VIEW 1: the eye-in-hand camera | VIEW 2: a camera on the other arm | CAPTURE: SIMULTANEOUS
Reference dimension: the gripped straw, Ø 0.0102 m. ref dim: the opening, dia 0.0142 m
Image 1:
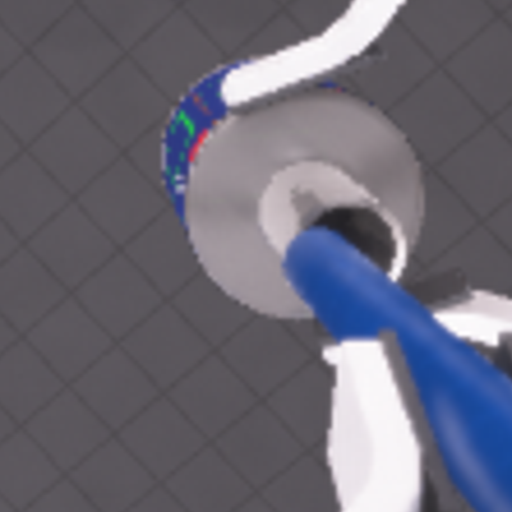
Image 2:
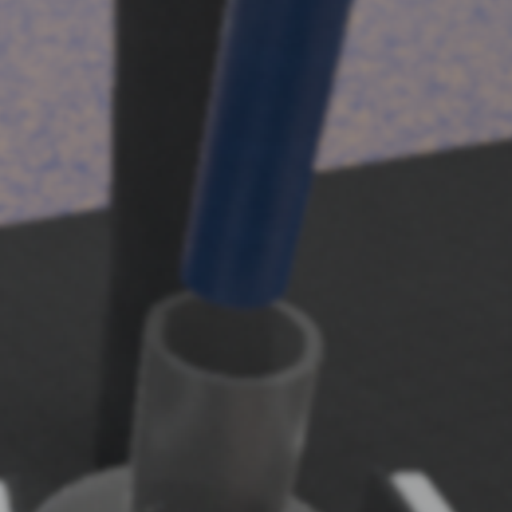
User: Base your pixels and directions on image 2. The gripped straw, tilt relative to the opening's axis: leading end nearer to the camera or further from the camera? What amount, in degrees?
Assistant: 0°
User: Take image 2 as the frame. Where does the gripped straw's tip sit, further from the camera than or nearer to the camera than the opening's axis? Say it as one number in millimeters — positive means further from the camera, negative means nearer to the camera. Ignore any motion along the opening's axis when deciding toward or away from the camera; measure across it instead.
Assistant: 5.1
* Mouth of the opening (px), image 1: x=348, y=251
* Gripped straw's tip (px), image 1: x=317, y=262
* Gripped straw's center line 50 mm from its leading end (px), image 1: x=405, y=351
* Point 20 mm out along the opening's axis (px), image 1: x=380, y=285
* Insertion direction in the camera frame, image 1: [0.02, -0.17, 0.99]
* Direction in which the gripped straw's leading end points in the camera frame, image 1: [0.02, -0.13, 0.99]
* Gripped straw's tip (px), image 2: x=233, y=279
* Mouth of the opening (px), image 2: x=232, y=334
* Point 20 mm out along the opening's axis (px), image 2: x=261, y=152
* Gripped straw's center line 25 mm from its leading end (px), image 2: x=281, y=45
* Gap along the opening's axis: 3.2 mm
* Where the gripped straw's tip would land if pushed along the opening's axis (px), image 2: x=229, y=305
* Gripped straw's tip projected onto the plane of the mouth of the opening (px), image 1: x=313, y=257
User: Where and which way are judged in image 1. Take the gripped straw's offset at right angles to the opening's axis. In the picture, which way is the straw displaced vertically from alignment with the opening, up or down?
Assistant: Down
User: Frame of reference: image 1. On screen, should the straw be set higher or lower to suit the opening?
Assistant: higher
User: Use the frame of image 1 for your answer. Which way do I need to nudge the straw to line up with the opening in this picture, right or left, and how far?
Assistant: Right, 5.1 mm
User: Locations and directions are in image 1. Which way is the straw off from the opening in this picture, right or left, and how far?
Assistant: Left, 5.1 mm
